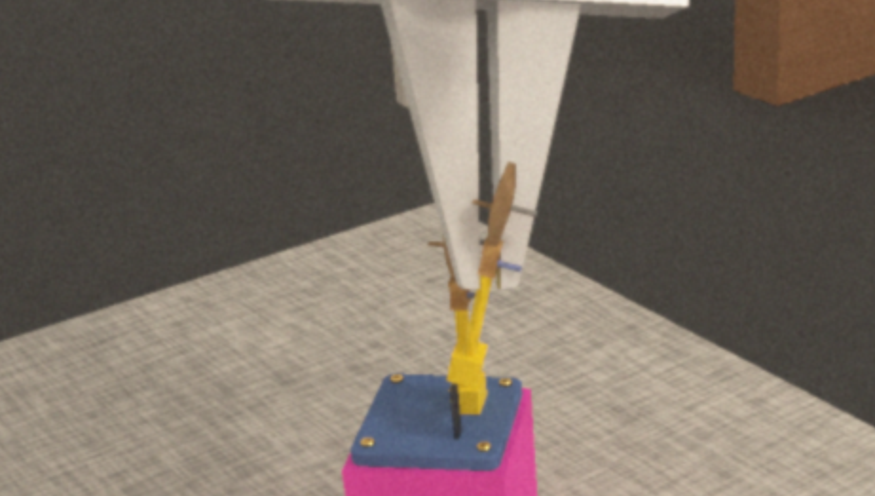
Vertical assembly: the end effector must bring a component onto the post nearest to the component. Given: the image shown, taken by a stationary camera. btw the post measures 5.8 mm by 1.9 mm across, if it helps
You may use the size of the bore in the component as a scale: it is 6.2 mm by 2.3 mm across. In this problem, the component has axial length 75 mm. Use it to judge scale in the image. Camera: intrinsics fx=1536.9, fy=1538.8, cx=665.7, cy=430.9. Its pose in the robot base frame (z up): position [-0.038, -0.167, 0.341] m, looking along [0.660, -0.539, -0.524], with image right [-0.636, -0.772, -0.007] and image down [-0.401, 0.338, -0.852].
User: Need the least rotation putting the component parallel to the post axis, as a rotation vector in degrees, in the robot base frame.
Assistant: [-12, 9, 0]
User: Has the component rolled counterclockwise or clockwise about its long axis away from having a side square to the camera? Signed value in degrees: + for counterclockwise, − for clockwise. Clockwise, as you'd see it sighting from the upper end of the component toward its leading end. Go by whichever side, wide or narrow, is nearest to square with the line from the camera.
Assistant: -3.3
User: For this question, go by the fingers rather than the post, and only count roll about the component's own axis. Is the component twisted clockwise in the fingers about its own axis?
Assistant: Yes
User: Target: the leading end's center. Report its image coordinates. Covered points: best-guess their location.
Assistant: (464, 375)
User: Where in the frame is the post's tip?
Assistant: (453, 387)
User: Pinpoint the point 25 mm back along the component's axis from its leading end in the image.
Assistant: (479, 308)
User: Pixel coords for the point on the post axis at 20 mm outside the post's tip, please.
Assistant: (448, 333)
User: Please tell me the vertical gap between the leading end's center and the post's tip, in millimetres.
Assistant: 3.3 mm
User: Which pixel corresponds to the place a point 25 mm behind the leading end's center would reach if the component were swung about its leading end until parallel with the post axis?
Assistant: (458, 306)
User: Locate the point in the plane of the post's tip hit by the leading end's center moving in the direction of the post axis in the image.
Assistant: (465, 383)
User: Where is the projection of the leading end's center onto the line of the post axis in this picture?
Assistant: (452, 378)
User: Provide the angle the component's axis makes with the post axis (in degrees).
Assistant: 15.1°
